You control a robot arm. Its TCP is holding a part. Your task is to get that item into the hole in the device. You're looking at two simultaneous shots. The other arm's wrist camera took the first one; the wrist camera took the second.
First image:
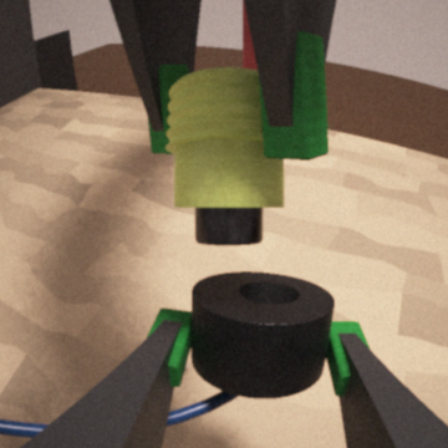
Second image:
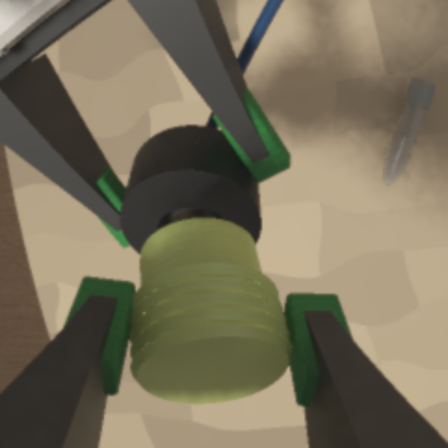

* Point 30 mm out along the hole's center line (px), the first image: (279, 182)
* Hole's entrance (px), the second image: (188, 231)
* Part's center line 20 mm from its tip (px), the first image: (229, 156)
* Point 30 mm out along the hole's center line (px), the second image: (180, 320)

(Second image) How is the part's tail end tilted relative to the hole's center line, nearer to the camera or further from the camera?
Further

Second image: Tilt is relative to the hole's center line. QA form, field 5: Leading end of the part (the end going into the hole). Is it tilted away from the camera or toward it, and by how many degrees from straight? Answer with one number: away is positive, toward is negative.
-2°

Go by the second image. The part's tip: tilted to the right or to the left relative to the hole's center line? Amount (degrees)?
8° left

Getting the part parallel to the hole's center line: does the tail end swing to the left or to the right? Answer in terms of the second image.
Left
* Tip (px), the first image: (229, 242)
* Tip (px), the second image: (195, 232)
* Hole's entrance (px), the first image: (269, 291)
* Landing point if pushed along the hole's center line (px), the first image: (225, 303)

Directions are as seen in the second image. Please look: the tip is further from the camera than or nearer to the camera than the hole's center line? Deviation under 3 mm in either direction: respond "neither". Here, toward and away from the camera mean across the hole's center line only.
Nearer

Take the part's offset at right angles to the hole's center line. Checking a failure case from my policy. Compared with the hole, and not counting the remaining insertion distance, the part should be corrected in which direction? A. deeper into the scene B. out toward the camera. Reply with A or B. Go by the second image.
A
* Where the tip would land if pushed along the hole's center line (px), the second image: (198, 189)

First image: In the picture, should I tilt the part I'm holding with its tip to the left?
Yes
